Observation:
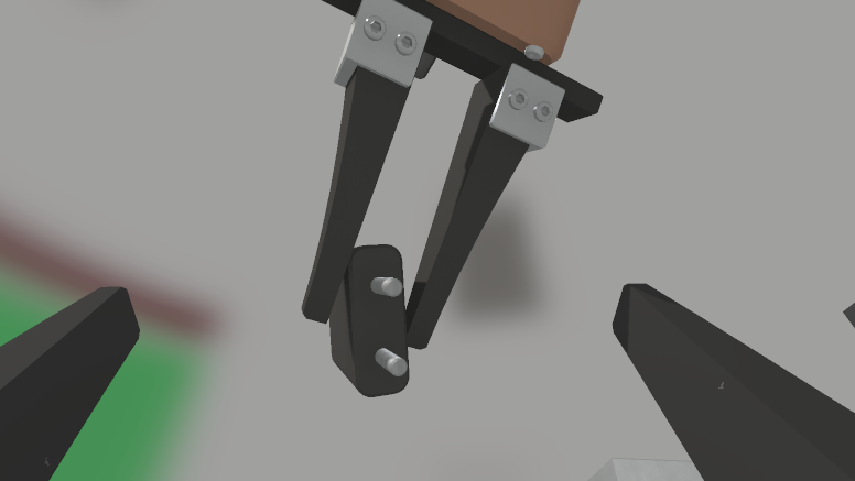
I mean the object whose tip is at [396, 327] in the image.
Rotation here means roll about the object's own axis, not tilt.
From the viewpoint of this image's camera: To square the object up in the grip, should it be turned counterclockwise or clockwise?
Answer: Clockwise
